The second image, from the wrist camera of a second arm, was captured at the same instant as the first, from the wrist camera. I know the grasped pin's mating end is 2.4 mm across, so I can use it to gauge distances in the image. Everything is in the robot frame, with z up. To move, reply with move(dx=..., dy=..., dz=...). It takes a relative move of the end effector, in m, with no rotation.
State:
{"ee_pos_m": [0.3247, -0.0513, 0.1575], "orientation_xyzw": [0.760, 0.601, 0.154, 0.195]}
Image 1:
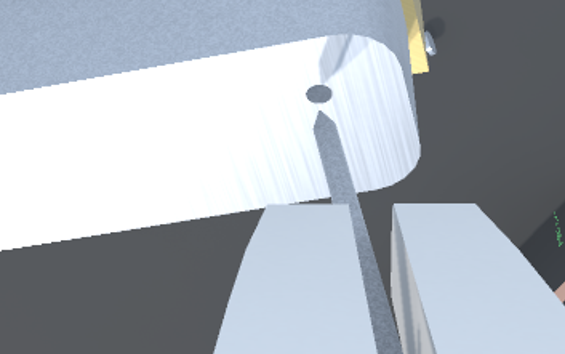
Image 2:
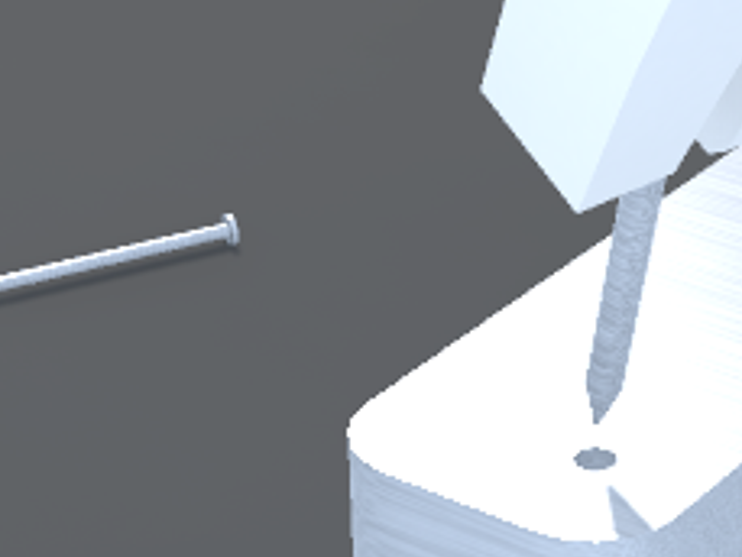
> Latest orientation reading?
[0.760, 0.601, 0.154, 0.195]
